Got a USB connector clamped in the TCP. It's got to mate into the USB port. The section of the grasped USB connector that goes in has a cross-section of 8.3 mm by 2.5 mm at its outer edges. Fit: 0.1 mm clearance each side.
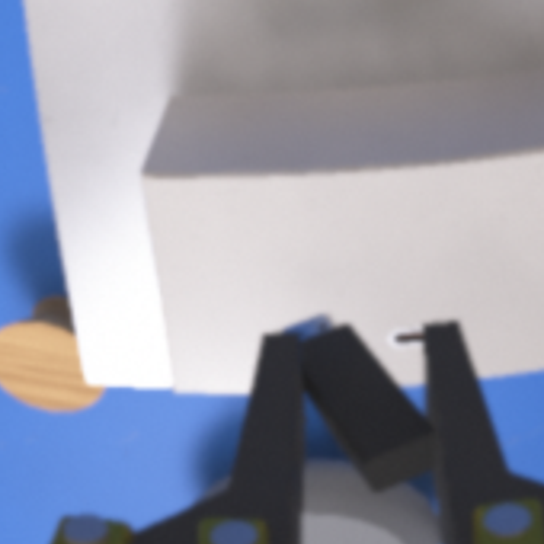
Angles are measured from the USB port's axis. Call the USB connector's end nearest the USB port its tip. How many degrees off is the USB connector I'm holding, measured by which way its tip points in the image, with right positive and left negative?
-22°
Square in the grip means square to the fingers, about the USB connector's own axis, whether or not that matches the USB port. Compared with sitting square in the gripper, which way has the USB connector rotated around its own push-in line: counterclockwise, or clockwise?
It has rotated counterclockwise, by 8 degrees.
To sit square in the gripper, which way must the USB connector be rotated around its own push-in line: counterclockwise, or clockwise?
It must be rotated clockwise, by 8 degrees.
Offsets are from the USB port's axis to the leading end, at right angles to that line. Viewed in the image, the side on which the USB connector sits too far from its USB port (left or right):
Left
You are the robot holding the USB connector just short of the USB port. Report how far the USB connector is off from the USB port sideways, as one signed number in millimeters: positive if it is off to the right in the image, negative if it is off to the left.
-18.1 mm
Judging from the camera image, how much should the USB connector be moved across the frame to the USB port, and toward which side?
18.1 mm toward the right
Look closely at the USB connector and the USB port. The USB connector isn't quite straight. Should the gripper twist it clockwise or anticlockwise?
clockwise
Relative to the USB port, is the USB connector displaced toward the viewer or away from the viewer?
Toward the viewer
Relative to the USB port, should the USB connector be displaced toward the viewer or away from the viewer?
Away from the viewer
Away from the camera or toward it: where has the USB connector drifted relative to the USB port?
Toward it
